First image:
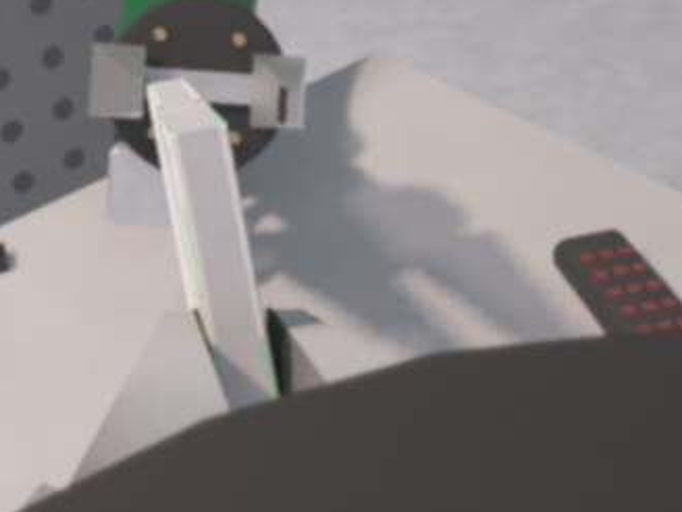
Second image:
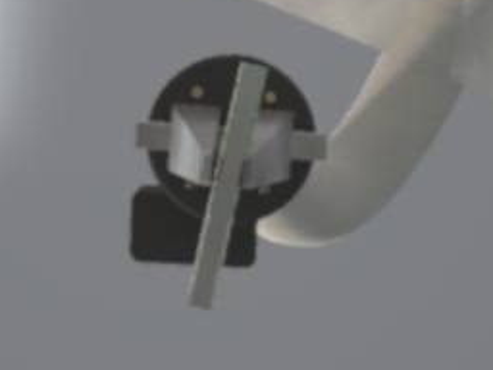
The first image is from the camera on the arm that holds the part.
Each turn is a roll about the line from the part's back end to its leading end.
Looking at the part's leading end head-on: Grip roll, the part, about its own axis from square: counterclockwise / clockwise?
Clockwise

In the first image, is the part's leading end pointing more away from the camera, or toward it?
Away

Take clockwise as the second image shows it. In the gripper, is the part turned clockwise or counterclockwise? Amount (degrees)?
Clockwise, 9 degrees

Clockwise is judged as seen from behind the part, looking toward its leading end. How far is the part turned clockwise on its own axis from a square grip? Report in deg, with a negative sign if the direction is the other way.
-9
